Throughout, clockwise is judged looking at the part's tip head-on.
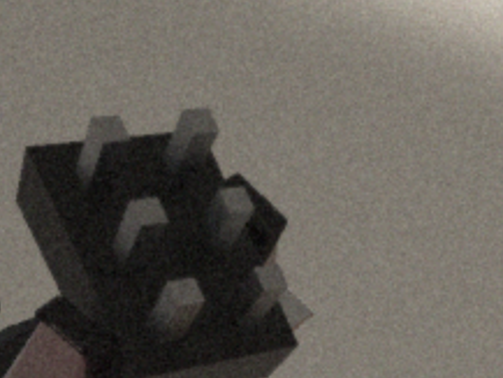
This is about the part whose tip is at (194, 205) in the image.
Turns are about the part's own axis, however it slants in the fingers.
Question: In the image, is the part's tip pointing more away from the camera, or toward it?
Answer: toward
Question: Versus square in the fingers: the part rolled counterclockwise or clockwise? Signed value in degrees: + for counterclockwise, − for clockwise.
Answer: -25
